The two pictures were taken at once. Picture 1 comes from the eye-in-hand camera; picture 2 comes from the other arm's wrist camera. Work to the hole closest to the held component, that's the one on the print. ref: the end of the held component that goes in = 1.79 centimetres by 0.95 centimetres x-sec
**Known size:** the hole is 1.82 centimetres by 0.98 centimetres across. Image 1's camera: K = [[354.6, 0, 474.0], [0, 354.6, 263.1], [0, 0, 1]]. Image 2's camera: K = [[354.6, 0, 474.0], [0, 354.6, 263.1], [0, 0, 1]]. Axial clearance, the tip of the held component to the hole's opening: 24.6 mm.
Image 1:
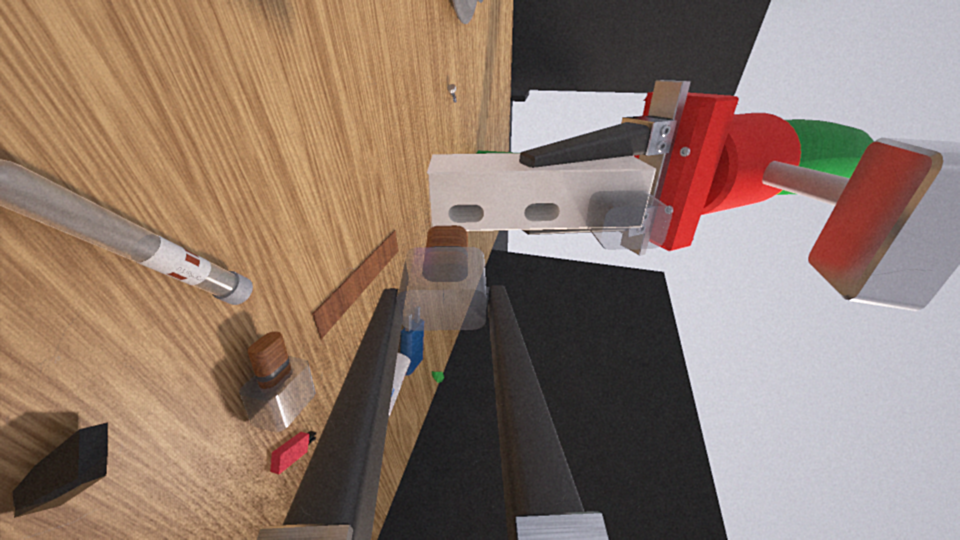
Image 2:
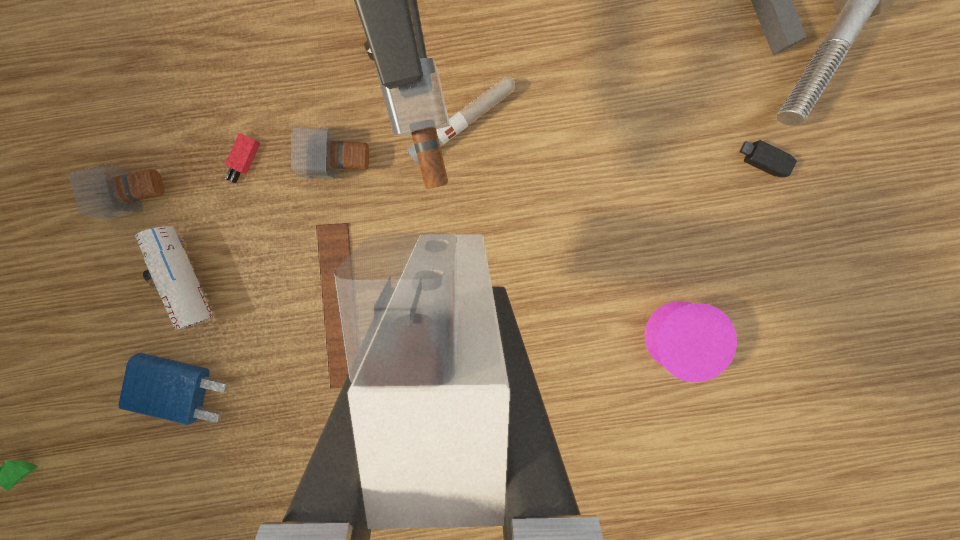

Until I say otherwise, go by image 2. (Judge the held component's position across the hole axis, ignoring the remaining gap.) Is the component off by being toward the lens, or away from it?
Away from the lens, 8.4 mm.
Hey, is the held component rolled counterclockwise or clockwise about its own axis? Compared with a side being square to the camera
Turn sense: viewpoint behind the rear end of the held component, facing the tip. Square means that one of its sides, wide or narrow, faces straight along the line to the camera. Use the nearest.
clockwise
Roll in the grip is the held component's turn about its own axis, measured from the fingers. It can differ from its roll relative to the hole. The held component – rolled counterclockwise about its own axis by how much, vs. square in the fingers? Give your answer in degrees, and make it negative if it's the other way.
0
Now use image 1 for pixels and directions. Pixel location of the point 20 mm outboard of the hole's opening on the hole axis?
(466, 229)
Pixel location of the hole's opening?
(466, 213)
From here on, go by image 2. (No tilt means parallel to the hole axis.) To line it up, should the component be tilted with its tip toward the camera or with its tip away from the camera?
Tilt it 2° with its tip away from the camera.
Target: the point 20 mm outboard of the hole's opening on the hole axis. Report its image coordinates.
(434, 199)
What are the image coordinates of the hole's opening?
(436, 245)
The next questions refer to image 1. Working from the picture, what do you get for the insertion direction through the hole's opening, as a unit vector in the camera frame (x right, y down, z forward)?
[-0.03, -0.49, 0.87]
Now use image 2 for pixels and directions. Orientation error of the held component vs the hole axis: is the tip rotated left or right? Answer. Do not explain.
right
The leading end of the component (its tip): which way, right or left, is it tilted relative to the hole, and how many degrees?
Right, 12°
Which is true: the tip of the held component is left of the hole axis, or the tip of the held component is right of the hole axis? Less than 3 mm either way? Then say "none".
none
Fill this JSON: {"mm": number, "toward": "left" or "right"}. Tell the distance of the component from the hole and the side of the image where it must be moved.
{"mm": 1.2, "toward": "left"}
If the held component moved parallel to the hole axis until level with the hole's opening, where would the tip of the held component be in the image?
(439, 239)
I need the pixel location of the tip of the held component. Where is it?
(437, 185)
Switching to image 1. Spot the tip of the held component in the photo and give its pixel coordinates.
(447, 233)
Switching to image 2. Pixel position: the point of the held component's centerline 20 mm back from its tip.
(425, 137)
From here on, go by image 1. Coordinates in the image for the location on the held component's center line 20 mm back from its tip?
(445, 263)
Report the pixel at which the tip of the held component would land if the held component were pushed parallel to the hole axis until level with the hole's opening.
(449, 213)
